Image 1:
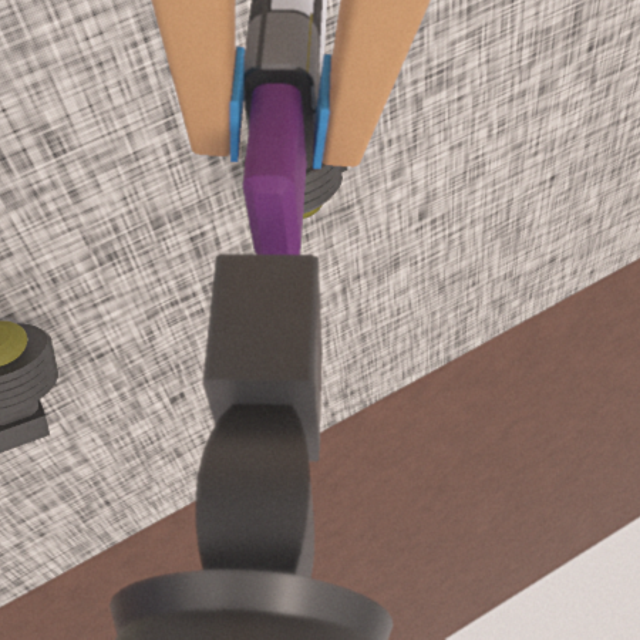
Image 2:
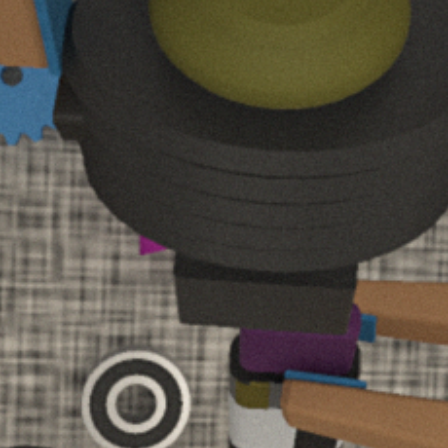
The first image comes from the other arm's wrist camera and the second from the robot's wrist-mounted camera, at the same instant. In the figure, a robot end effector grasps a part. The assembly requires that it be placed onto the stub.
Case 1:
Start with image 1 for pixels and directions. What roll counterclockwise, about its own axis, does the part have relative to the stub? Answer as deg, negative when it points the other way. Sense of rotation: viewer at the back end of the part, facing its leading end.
-1
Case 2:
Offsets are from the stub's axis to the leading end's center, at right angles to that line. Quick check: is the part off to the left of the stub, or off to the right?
It's off to the right.
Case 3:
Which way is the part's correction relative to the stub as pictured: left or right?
Left
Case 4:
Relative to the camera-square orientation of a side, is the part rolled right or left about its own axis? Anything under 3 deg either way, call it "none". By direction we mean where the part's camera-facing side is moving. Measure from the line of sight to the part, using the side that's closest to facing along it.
left
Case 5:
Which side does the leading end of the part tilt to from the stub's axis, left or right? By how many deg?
left, 1 deg
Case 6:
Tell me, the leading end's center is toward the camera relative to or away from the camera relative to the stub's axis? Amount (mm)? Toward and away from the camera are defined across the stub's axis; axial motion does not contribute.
away, 7.2 mm
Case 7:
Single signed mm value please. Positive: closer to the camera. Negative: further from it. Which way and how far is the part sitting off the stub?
-7.2
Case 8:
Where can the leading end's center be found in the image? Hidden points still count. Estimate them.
(273, 305)
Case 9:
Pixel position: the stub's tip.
(272, 230)
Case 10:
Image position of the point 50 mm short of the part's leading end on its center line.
(254, 617)
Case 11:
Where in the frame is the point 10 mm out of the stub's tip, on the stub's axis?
(268, 279)
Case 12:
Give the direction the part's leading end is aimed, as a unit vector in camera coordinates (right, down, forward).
[0.03, -0.83, 0.55]
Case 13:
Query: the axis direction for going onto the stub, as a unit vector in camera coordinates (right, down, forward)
[0.04, -0.83, 0.55]
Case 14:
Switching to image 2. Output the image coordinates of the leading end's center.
(265, 291)
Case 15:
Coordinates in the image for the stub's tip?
(301, 313)
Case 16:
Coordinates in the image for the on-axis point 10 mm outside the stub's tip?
(304, 293)
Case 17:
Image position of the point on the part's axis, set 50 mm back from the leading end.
(272, 161)
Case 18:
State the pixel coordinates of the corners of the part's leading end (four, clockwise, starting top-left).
(186, 247), (350, 259), (347, 336), (177, 324)
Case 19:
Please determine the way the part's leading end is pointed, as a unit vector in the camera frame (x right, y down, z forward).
[-0.08, 0.46, 0.88]
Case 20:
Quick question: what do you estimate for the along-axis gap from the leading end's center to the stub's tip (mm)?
10.5 mm
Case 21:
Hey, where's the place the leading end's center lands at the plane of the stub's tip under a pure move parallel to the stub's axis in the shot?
(264, 313)
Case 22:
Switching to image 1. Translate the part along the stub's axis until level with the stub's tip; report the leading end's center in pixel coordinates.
(277, 254)
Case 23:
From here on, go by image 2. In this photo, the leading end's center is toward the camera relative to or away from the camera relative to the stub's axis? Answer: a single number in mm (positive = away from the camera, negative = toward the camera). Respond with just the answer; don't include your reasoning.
-0.6
